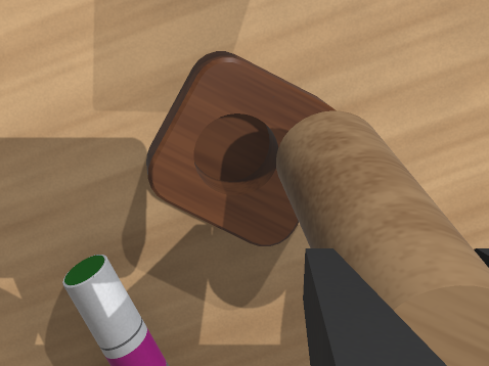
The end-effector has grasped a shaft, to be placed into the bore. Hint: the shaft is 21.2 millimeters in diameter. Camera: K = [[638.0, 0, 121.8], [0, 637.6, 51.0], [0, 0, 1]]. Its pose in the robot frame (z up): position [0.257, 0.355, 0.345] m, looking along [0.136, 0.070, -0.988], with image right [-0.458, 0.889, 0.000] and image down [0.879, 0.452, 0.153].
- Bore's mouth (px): [236, 154]
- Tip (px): [328, 158]
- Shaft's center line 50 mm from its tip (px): [447, 351]
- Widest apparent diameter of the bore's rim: 85 px
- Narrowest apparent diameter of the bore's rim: 81 px
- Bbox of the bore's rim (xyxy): [194, 113, 278, 195]
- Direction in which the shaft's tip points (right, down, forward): [0.00, -0.34, 0.94]
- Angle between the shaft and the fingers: 10 degrees
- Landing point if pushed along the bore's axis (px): [280, 110]
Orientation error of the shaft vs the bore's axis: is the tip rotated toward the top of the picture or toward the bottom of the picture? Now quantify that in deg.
Up, 11 degrees
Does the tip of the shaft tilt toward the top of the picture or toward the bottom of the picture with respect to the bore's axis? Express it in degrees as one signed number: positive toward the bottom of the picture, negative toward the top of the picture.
-11
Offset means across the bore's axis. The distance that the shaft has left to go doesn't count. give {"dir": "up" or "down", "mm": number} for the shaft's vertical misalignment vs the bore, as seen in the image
{"dir": "up", "mm": 12.1}
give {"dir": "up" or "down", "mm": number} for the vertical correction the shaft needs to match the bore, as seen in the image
{"dir": "down", "mm": 12.1}
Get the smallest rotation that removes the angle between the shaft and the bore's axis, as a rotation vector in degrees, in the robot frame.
[5, -10, 0]
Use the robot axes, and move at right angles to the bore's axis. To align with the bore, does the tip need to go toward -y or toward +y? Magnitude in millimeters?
-y, 4.5 mm
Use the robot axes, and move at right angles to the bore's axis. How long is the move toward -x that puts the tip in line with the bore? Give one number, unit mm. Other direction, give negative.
-16.0
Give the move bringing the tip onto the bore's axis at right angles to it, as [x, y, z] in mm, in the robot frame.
[16.0, -4.5, 0.0]
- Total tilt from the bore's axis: 11 degrees
